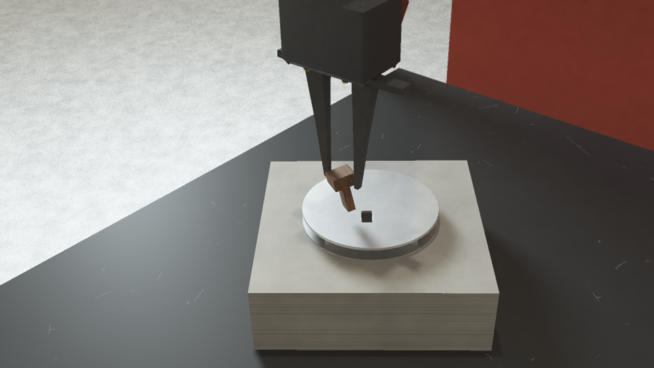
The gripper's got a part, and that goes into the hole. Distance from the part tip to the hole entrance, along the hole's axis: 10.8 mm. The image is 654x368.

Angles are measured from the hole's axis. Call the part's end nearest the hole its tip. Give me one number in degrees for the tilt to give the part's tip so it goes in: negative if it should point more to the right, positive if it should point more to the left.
+12°
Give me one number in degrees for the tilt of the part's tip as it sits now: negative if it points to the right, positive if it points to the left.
-12°
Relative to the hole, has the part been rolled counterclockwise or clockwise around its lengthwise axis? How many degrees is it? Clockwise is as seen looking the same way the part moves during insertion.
counterclockwise, 22°
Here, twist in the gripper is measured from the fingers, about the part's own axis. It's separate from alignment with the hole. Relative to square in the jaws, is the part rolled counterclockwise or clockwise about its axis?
clockwise
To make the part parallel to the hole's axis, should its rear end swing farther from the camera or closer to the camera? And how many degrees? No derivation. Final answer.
closer, 2°
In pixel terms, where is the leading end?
(349, 206)
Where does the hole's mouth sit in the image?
(367, 216)
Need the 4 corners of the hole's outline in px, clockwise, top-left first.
(361, 210), (372, 210), (372, 222), (361, 222)
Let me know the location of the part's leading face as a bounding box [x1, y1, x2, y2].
[342, 201, 356, 212]
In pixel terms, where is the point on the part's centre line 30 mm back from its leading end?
(340, 175)
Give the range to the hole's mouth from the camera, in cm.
59.7 cm
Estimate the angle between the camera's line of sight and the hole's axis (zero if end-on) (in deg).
54°
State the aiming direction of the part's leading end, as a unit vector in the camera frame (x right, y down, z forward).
[0.23, 0.84, 0.50]
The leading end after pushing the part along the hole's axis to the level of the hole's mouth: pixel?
(349, 217)
